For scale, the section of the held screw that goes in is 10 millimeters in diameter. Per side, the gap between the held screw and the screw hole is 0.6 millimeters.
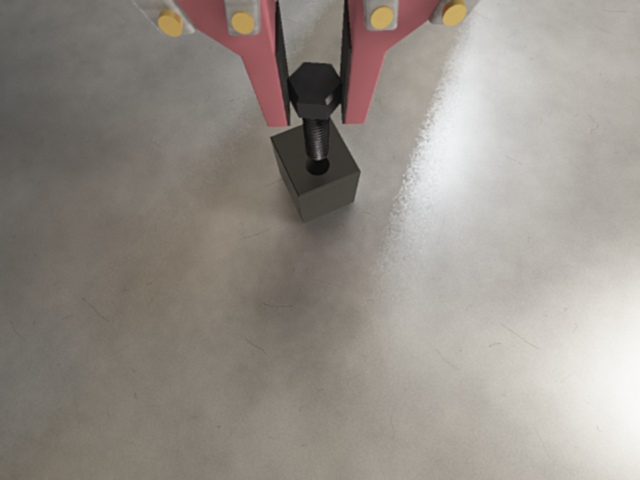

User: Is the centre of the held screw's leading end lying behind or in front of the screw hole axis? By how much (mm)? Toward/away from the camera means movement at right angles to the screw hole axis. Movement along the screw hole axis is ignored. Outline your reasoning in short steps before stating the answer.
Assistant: Tip at (317, 150), screw hole at (317, 164)
Gap along the axis ≈ 13.3 mm
Pushed straight in, it lands at (317, 167)
Its miss has a component of 2.5 px toward the viewer
Scale that way ≈ 1.94 px/mm
Offset = 2.5 / 1.94 = 1.3 mm
Answer: In front, 1.3 mm
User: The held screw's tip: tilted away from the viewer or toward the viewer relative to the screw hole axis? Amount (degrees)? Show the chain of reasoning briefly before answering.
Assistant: If it were straight, the held screw would be seen about 33° from end-on
It's seen about 33° from end-on
Its top leans 33 - 33 = 0°
Answer: 0°
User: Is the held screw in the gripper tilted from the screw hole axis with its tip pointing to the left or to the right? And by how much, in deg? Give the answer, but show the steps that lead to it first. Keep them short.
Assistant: Tip at (317, 150)
30 mm back along its center line: (315, 96)
If it were straight, that would be at (315, 96)
The difference has a component of 0.0 px to the right
At about 3.12 px/mm, that's 0.0 / 3.12 = 0.0 mm
Its top leans asin(0.0 / 30) = 0° that way
Answer: 0°
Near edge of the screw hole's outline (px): (317, 175)
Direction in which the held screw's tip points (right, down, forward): [0.01, 0.29, 0.96]
